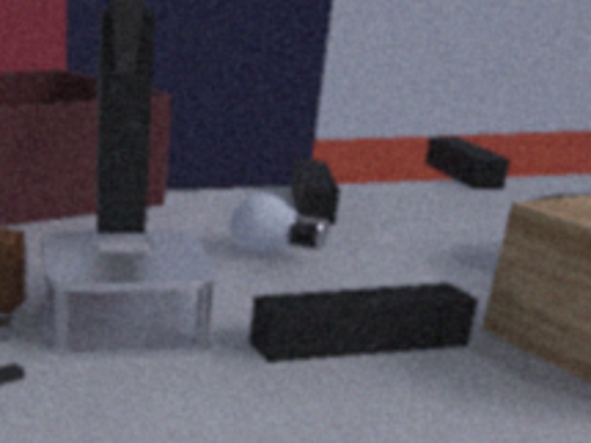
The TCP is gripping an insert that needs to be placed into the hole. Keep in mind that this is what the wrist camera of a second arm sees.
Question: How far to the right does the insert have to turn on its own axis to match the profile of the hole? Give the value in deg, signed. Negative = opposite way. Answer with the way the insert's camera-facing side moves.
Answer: 3
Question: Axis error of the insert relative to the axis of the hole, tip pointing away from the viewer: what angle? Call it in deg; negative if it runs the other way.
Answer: 0
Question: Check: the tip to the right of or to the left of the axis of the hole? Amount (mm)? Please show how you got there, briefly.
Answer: Tip at (120, 227), hole at (124, 243)
Gap along the axis ≈ 5.5 mm
Pushed straight in, it lands at (119, 241)
Its miss has a component of 4.9 px to the left
Scale that way ≈ 2.6 px/mm
Offset = 4.9 / 2.6 = 1.9 mm
So: Left, 1.9 mm
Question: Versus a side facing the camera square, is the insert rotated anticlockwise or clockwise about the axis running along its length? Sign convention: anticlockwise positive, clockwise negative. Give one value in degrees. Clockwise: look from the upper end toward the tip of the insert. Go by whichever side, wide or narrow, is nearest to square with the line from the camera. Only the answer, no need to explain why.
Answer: 4
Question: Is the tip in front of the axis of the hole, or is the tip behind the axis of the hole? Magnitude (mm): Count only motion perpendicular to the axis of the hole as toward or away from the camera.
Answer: Unclear from this view: probably between 2.0 mm in front and 14.0 mm behind. I'd look again from closer, or from another side.
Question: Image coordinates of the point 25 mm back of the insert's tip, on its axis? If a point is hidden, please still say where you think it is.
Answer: (122, 161)
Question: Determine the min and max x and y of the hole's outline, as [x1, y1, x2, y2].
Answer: [95, 235, 155, 252]
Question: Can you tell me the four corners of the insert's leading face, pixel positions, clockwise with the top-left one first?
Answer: (95, 221), (141, 221), (145, 234), (97, 234)
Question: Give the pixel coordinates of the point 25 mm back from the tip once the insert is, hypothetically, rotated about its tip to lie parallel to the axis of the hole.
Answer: (122, 161)
